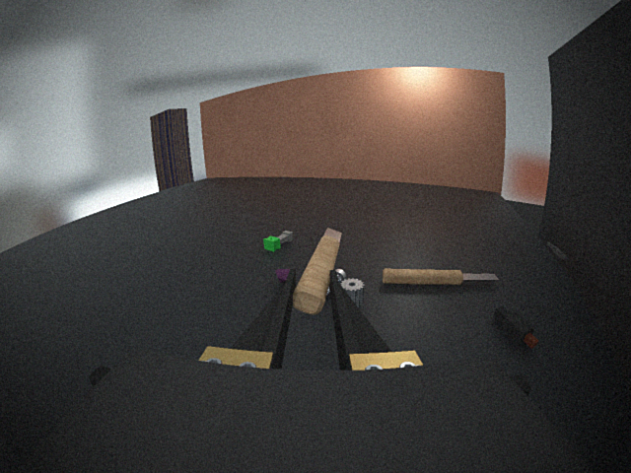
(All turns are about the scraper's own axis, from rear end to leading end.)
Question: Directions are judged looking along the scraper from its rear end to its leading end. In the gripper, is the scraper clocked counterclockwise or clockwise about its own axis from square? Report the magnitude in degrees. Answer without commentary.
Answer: clockwise, 18°
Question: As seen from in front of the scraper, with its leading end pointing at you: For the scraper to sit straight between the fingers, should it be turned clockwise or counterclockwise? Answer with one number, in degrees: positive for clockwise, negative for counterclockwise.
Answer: 18
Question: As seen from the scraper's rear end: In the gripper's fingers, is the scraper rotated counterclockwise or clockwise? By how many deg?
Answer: clockwise, 18°
